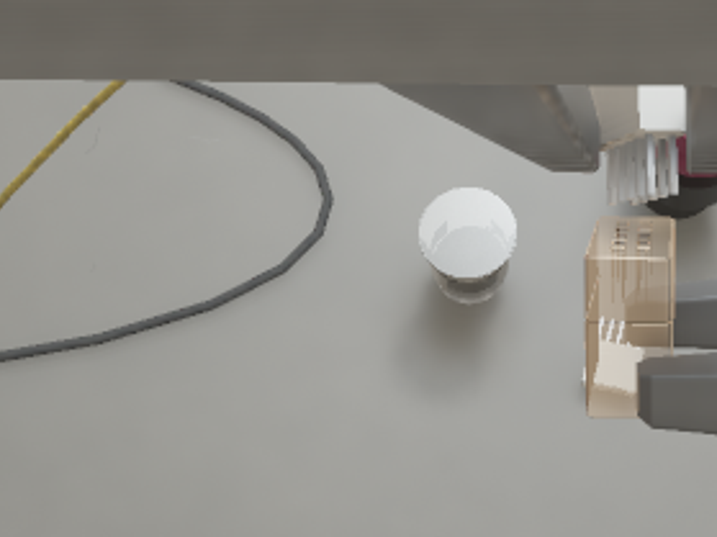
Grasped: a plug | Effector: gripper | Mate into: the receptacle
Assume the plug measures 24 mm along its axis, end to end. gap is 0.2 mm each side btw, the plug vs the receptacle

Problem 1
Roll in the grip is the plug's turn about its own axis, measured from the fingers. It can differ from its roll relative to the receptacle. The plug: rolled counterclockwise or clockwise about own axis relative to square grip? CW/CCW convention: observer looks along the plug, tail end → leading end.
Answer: Counterclockwise

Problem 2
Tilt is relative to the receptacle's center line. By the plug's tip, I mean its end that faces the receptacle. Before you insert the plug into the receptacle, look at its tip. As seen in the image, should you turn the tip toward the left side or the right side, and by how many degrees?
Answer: The left side, 2 degrees

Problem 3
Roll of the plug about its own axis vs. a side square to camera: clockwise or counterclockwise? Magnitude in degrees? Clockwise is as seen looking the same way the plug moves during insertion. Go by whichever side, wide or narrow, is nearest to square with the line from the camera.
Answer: Counterclockwise, 24°

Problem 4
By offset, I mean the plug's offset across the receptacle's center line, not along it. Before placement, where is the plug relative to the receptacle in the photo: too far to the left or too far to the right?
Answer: It's too far to the right.

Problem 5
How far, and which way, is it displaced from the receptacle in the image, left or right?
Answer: 1.4 mm right

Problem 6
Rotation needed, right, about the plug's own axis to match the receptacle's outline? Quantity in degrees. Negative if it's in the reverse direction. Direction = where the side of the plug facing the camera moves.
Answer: -27

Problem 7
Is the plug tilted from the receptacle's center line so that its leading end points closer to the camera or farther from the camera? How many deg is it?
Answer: Closer, 20°

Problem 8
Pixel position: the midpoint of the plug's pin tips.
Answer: (641, 199)

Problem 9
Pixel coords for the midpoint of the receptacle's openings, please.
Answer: (632, 235)

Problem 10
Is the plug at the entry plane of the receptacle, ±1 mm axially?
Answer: No

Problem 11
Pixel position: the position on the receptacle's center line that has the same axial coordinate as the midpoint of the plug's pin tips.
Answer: (632, 196)

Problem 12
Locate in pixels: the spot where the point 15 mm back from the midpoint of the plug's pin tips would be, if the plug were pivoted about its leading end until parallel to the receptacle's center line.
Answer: (641, 97)
